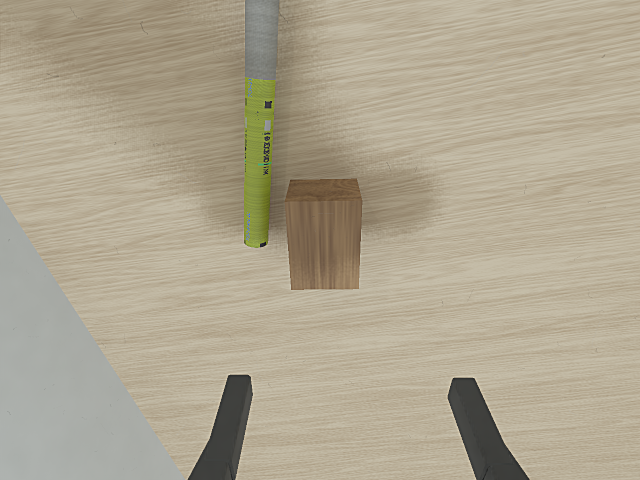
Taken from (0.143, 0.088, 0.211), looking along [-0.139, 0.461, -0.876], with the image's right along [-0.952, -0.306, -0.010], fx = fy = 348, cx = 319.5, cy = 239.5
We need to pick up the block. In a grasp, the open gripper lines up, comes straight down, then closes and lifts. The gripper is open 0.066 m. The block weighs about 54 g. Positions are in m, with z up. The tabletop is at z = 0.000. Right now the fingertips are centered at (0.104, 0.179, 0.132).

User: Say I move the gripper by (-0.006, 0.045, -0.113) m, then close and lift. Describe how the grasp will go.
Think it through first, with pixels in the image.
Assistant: Open fingertips: (276, 288) and (373, 289)
Their height above the table: 0.019 m
Way in: clear.
Between the pads: nothing. They close 0.008 m to the side of it.
Answer: The fingers miss it, and close on air.

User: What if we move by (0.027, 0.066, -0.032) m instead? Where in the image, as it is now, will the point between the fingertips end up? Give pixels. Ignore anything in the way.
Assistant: (247, 403)

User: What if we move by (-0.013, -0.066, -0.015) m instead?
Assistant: (465, 207)
